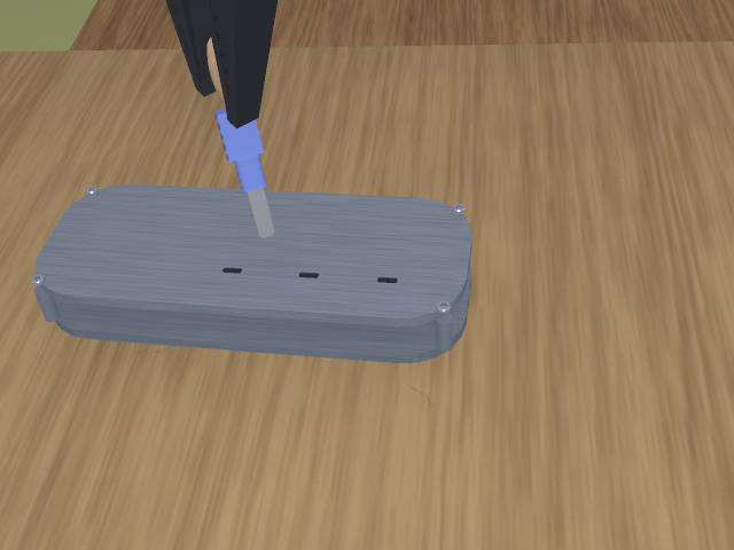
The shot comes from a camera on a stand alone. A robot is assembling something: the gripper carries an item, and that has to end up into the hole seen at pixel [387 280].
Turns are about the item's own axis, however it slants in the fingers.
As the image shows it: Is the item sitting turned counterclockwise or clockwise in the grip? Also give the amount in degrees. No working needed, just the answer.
clockwise, 21.4 deg
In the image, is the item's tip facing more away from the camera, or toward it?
away
